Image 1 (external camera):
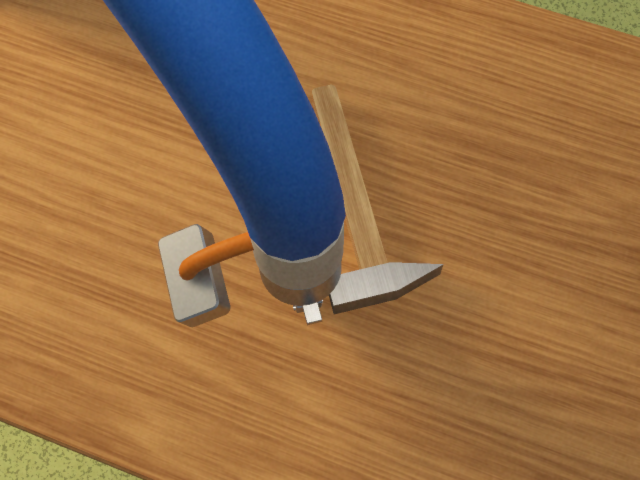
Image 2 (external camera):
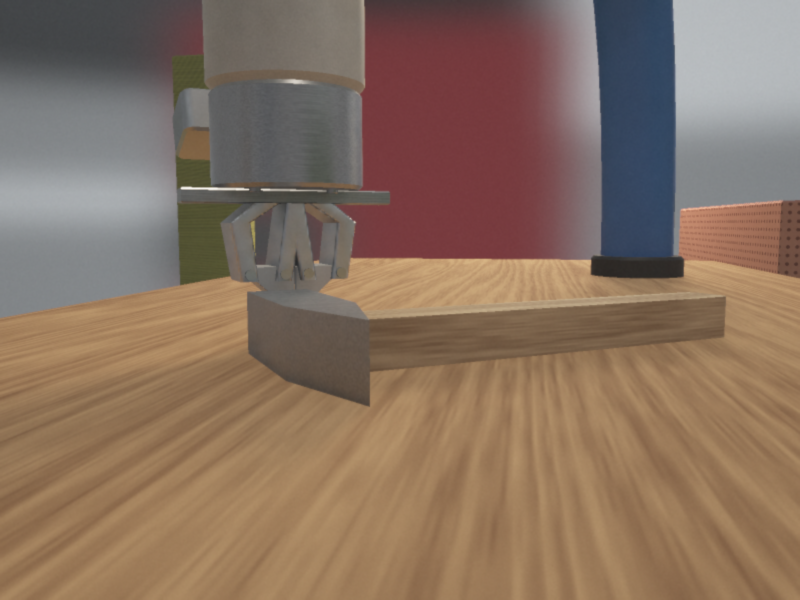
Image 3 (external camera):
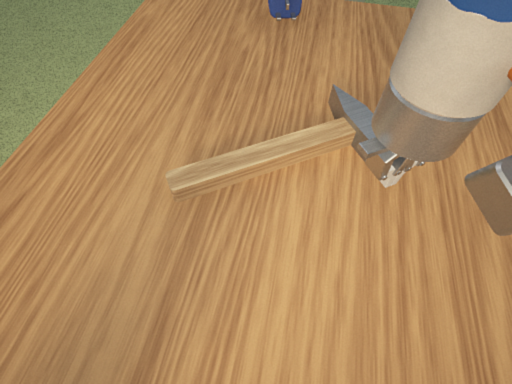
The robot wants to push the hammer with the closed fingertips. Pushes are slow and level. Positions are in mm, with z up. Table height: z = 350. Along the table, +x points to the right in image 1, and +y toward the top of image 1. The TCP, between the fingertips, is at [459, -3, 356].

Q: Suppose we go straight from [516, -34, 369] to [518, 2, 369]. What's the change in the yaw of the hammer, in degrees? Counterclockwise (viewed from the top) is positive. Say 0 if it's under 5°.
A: 0
